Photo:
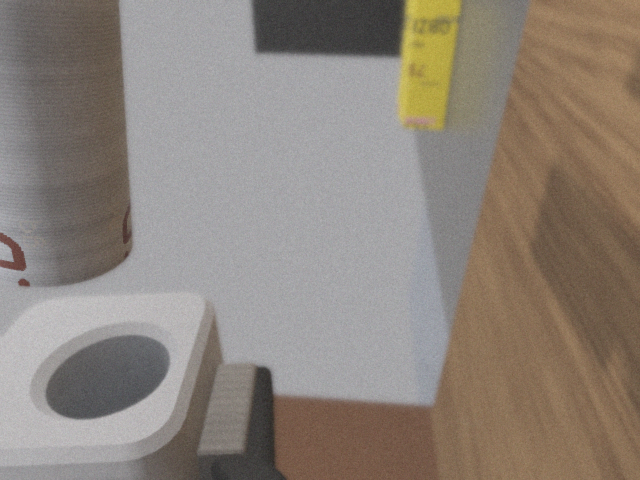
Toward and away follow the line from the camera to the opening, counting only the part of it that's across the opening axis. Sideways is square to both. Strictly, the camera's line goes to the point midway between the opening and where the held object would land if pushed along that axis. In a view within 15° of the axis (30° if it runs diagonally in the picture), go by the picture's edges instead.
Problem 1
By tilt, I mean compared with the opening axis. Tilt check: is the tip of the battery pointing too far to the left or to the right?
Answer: left
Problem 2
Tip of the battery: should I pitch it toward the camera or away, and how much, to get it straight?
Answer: Toward, 7.0°
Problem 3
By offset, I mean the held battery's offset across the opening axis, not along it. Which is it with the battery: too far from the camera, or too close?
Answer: Too close to the camera, 5.1 mm.
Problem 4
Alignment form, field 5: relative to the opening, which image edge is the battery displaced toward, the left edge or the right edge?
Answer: Left edge
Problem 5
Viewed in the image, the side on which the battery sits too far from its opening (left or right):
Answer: Left
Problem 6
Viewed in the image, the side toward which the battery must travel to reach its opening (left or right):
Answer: Right
